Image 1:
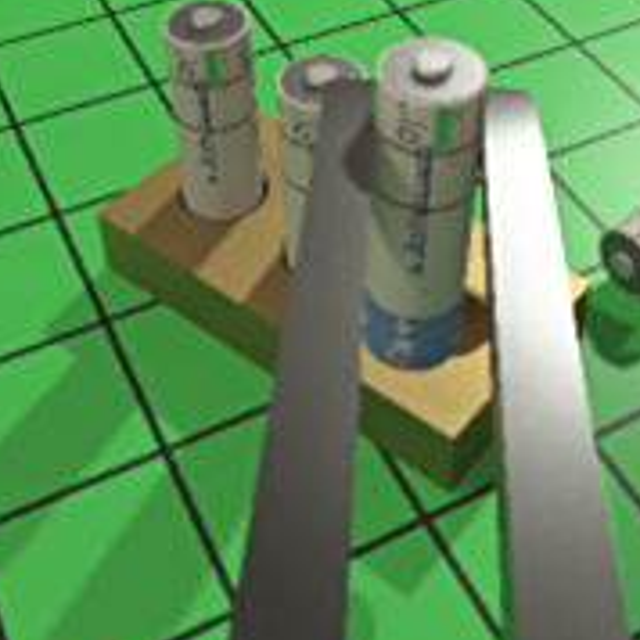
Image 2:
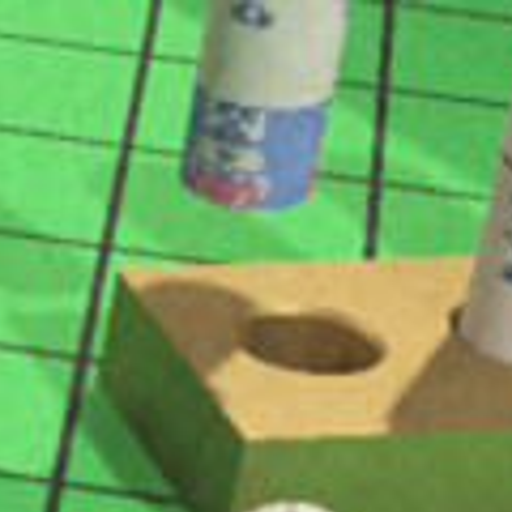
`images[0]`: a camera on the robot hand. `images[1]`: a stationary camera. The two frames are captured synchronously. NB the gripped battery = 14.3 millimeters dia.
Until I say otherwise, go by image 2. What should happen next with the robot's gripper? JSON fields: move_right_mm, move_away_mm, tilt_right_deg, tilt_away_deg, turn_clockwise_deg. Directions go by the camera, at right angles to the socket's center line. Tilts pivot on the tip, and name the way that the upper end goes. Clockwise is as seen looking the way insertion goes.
{"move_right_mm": 9.7, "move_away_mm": -11.2, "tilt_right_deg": 1, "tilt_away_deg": 2, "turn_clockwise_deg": 0}
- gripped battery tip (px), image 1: (411,336)
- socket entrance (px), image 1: (444,317)
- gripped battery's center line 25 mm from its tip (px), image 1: (421,214)
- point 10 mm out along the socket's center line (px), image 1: (446,274)
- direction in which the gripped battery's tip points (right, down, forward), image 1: [-0.06, 0.80, 0.60]
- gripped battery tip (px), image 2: (245,184)
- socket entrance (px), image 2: (307,339)
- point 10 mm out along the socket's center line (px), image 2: (326,252)
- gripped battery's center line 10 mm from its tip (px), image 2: (261,97)
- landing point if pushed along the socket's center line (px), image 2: (225,280)
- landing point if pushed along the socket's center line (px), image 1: (410,384)
